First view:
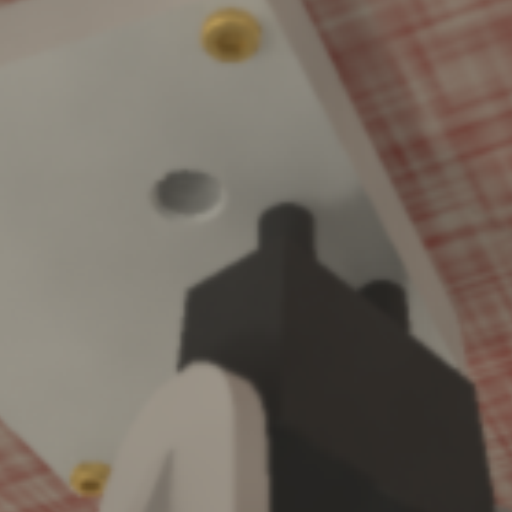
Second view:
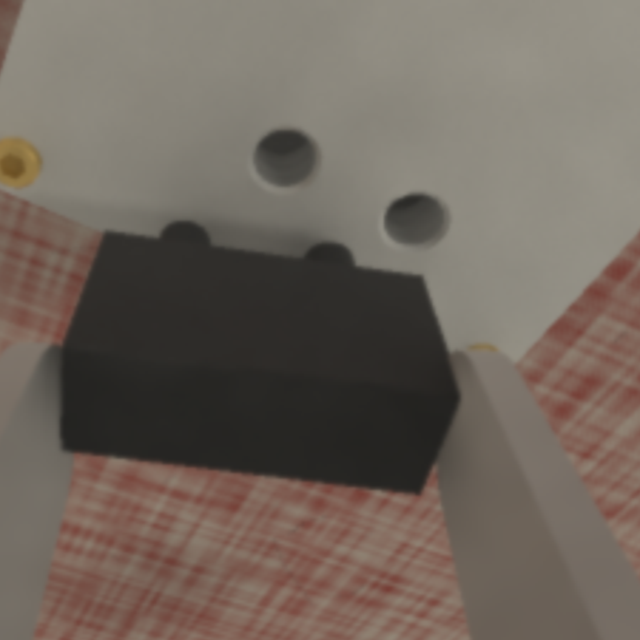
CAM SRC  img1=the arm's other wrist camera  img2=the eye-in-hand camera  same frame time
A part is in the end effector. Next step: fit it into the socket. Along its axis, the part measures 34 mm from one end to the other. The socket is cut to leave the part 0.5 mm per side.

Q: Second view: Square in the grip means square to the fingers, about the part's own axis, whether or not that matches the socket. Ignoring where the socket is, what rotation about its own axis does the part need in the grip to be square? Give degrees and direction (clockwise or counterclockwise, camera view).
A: 9° counterclockwise
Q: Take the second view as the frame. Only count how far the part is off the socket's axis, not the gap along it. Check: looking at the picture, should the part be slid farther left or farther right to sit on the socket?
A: Farther right
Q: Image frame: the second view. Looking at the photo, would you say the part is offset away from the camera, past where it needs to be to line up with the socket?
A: Yes
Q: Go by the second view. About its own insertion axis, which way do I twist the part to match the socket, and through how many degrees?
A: Clockwise, through 18 degrees.
